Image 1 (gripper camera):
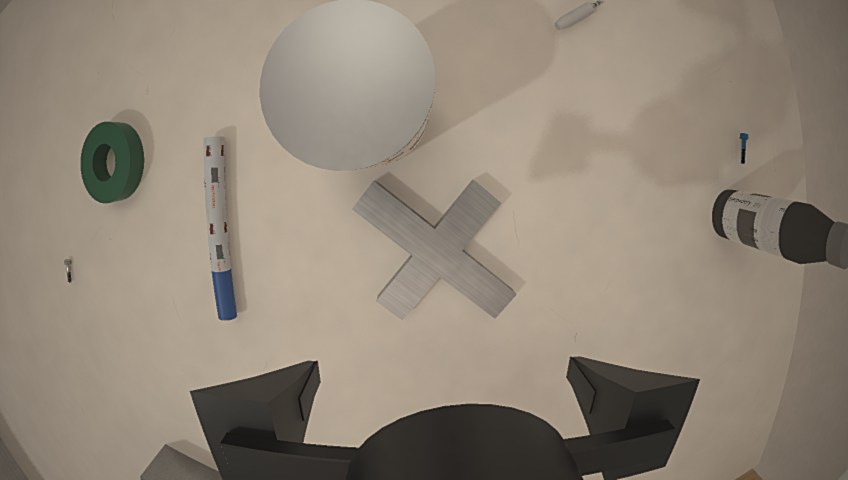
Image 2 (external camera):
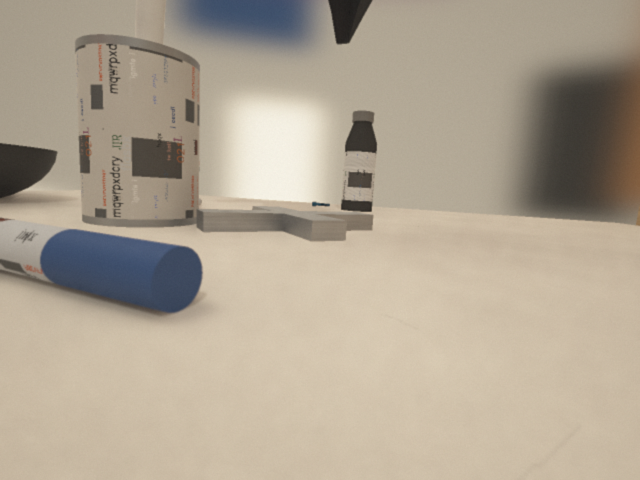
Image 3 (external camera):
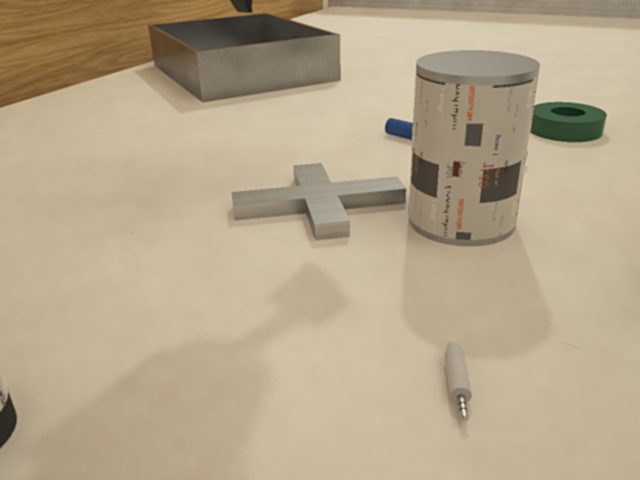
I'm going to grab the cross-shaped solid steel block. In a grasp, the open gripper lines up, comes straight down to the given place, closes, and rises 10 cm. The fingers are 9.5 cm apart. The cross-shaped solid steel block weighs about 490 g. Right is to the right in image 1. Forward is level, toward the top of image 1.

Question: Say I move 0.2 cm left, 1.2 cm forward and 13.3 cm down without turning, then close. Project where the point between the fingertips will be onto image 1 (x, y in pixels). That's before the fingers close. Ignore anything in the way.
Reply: (430, 253)

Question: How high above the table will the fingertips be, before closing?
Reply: 0.9 cm

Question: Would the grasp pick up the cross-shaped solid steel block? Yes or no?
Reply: Yes
